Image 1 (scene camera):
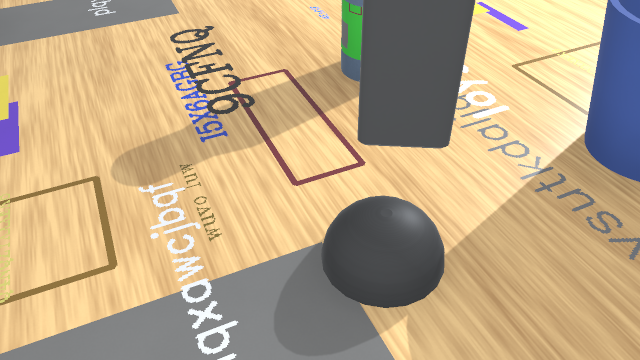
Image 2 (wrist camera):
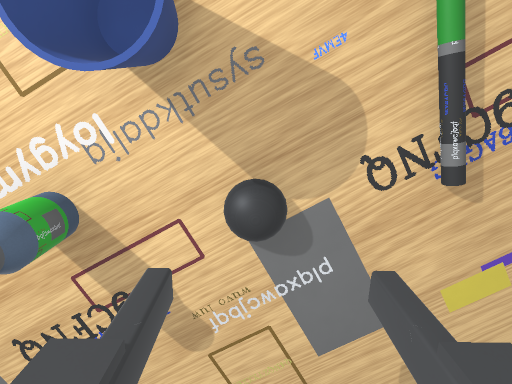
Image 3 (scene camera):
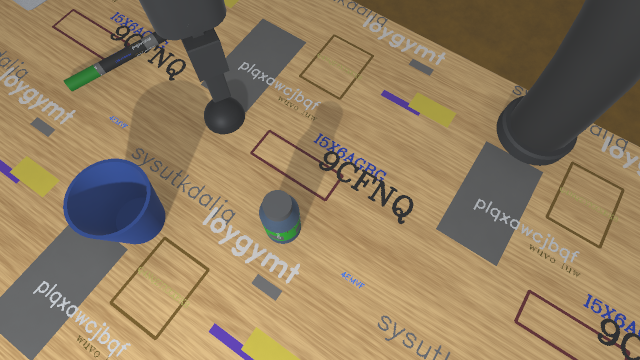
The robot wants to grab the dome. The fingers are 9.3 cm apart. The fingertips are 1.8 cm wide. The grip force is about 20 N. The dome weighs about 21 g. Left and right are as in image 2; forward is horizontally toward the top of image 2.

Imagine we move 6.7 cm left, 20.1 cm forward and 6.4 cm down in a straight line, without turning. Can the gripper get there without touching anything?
No.
